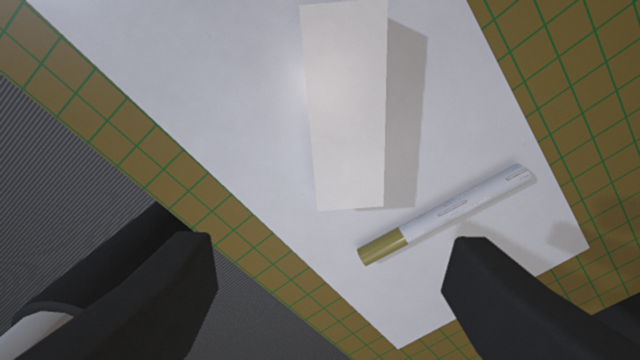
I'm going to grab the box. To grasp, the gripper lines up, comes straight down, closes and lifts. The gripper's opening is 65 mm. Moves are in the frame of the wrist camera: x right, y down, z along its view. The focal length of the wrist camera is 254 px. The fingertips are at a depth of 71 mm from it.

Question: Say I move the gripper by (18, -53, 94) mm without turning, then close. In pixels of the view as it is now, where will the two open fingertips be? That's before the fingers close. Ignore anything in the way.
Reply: (303, 134) and (402, 136)

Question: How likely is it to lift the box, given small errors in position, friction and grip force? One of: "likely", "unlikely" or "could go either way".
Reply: likely
